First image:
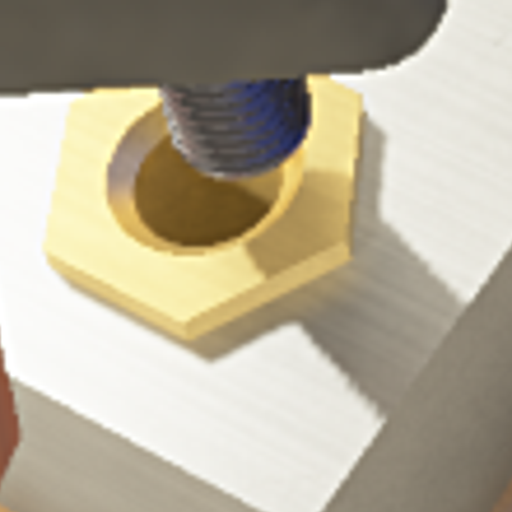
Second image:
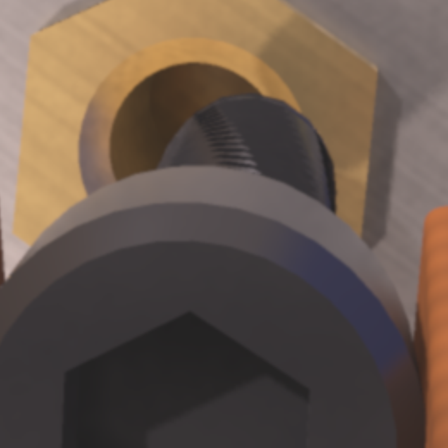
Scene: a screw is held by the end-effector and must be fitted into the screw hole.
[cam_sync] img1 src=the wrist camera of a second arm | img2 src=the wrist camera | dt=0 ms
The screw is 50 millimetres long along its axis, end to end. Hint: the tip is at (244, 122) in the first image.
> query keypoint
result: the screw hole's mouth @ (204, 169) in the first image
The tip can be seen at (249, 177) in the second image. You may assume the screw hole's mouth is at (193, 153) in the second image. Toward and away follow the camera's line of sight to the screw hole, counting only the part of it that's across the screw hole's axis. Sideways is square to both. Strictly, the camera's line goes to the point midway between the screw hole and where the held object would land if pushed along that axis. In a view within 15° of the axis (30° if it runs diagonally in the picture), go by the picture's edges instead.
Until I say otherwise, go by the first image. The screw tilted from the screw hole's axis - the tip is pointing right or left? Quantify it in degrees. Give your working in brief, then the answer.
Tip at (244, 122)
10 mm back along its center line: (224, 56)
If it were straight, that would be at (224, 54)
The difference has a component of 0.8 px left
At about 12.66 px/mm, that's 0.8 / 12.66 = 0.1 mm
Its tail end leans asin(0.1 / 10) = 1° that way, so its tip points right
Answer: Right, 1 degree
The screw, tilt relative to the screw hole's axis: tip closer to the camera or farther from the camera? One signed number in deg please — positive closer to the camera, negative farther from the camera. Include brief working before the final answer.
Tip at (244, 122)
10 mm back along its center line: (224, 56)
If it were straight, that would be at (224, 54)
The difference has a component of 2.6 px closer to the camera
At about 9.86 px/mm, that's 2.6 / 9.86 = 0.3 mm
Its tail end leans asin(0.3 / 10) = 2° that way, so its tip points farther from the camera
Answer: -2
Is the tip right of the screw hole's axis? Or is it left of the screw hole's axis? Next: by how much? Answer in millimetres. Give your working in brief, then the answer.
Tip at (244, 122), screw hole at (204, 169)
Gap along the axis ≈ 7.0 mm
Pushed straight in, it lands at (257, 168)
Its miss has a component of 50.7 px right
Scale that way ≈ 12.08 px/mm
Offset = 50.7 / 12.08 = 4.2 mm
Answer: Right, 4.2 mm
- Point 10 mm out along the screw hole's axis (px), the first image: (184, 103)
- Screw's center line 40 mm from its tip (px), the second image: (203, 366)
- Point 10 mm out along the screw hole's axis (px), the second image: (180, 178)
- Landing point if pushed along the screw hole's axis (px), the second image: (254, 160)
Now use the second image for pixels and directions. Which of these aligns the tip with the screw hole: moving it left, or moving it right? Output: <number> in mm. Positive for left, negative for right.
+4.5
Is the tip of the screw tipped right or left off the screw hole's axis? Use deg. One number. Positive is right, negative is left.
0
